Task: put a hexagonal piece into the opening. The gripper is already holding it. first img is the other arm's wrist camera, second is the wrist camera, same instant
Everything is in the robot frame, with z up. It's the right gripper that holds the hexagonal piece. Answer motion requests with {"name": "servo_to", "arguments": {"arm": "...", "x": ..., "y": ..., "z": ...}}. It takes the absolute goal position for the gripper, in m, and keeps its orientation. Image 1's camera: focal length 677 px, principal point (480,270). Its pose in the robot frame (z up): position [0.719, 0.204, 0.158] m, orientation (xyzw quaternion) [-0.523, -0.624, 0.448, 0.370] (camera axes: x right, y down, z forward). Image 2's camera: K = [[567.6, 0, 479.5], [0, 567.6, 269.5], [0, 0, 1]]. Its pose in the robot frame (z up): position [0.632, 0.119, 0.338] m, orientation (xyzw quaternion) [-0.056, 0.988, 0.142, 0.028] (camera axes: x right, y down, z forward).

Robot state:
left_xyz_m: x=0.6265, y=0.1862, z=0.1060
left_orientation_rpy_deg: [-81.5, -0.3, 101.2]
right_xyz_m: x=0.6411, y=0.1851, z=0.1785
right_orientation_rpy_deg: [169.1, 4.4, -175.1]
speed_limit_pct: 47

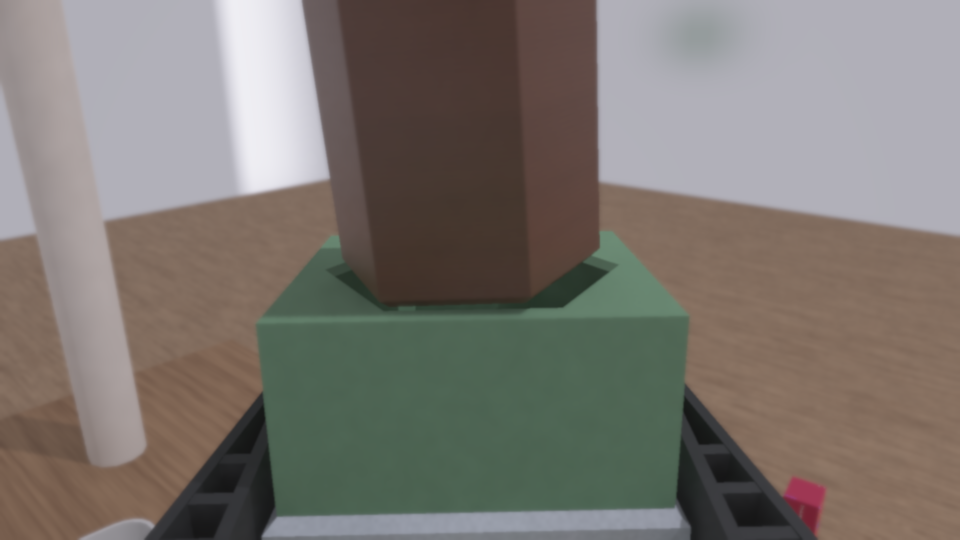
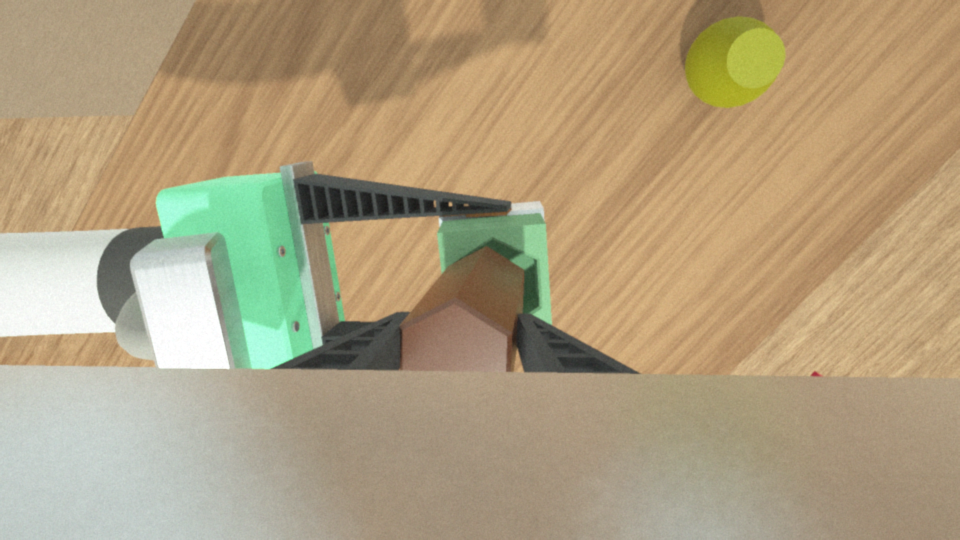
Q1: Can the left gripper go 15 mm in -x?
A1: {"name": "servo_to", "arguments": {"arm": "left", "x": 0.6115, "y": 0.1862, "z": 0.1060}}
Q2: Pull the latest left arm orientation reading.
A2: [-81.5, -0.3, 101.2]
